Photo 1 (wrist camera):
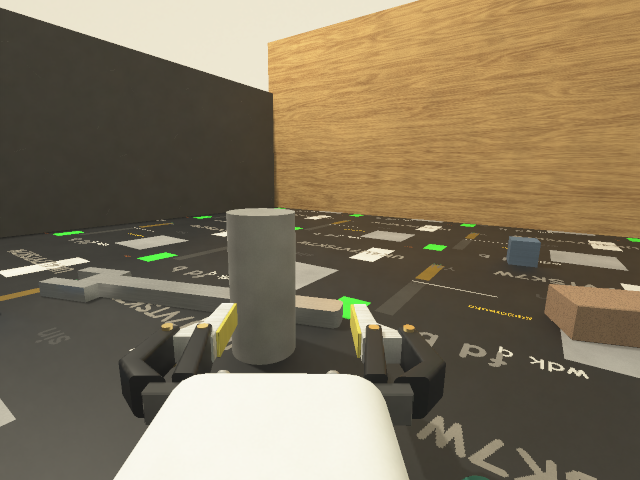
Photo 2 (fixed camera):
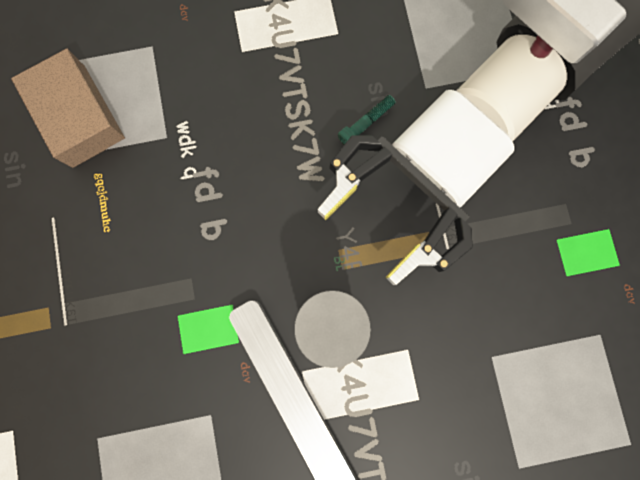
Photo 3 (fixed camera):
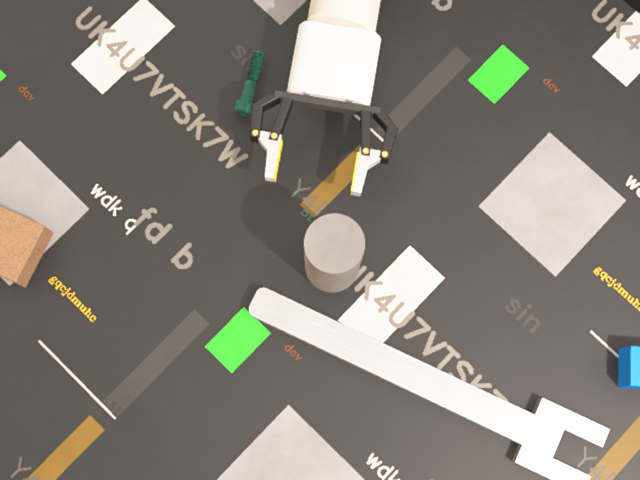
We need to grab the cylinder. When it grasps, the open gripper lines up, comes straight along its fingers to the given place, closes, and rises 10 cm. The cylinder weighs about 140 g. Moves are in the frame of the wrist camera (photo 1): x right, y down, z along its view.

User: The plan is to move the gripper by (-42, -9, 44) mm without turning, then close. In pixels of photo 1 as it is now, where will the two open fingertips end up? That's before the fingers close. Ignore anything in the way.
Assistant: (190, 285) and (281, 286)

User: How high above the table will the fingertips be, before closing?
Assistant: 48 mm

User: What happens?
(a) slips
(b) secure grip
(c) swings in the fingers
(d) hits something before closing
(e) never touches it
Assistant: d

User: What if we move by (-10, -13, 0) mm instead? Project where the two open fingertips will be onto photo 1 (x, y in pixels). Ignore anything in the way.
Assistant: (219, 289) and (332, 290)

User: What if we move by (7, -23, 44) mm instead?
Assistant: (265, 264) and (354, 265)

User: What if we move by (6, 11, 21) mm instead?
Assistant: (256, 324) and (356, 324)

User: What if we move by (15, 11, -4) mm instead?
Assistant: (263, 337) and (379, 337)

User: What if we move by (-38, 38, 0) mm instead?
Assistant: (166, 385) and (279, 386)

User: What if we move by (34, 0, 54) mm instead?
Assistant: (305, 296) and (391, 296)

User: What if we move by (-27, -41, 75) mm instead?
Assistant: (227, 237) and (306, 238)
